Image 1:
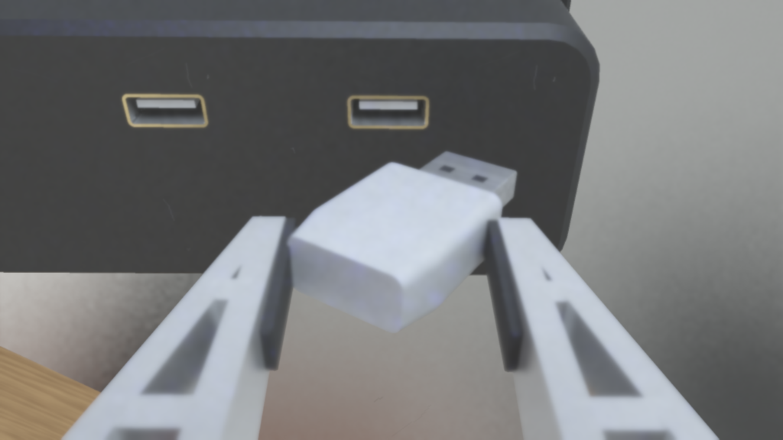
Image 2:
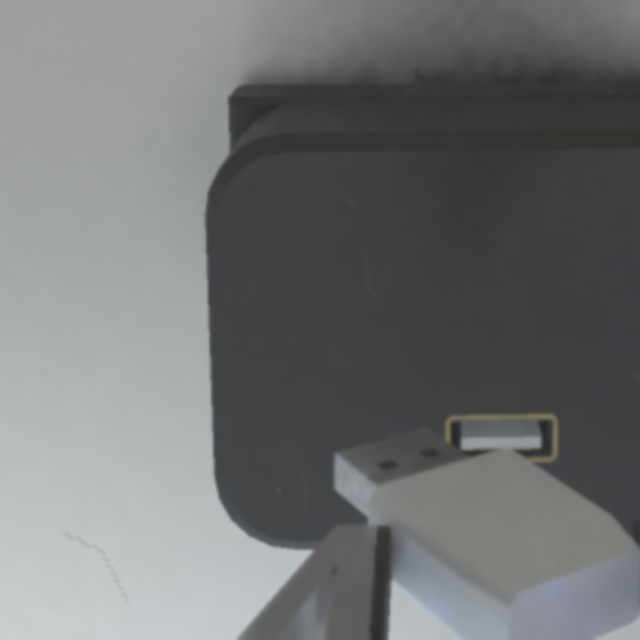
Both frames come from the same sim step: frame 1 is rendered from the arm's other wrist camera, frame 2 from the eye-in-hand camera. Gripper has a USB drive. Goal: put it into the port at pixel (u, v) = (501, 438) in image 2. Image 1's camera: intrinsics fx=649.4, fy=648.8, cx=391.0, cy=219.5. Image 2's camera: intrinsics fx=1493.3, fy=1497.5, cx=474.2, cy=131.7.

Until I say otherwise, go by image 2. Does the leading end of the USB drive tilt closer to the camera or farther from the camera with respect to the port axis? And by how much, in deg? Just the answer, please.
7° closer
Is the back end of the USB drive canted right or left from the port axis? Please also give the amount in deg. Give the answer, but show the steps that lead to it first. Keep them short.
Leading end at (381, 457)
30 mm back along its center line: (546, 583)
If it were straight, that would be at (371, 583)
The difference has a component of 175.6 px right
At about 10.84 px/mm, that's 175.6 / 10.84 = 16.2 mm
Its back end leans asin(16.2 / 30) = 33° that way, so its leading end points left
Answer: 33° right
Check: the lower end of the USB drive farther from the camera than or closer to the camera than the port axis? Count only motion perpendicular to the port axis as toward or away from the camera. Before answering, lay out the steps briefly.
Image 2: leading end at (381, 457), port at (501, 438)
Image 1: leading end at (479, 173), port at (388, 112)
Let g be the gap along the axis, d the offset away from image 2's camera, and s the offset to the right in image 2
s ≈ -13.8 mm
In image 2 it looks 0.3 mm out along the axis: 0.36 g + 0.93 d + 0.1 s = 0.3
In image 1 it looks 9.1 mm out along the axis: 0.44 g - 0.9 d + 0.02 s = 9.1
Solving: g = 14.0 mm, d = -3.6 mm
Answer: closer
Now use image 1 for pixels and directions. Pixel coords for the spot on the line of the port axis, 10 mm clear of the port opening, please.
(387, 141)
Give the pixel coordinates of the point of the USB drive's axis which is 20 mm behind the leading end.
(410, 228)
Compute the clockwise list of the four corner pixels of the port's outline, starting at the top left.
(350, 98), (426, 99), (424, 125), (351, 125)
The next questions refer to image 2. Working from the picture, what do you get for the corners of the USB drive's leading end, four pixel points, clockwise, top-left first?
(333, 451), (427, 426), (426, 462), (333, 490)
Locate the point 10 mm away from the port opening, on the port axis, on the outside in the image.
(505, 471)
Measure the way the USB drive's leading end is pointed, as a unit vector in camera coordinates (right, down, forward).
[-0.57, -0.22, 0.79]
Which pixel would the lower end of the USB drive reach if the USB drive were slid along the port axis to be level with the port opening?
(385, 413)
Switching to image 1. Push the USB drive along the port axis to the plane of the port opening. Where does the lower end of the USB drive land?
(470, 131)
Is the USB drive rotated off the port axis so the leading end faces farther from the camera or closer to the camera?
farther
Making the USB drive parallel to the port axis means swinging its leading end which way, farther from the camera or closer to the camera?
closer
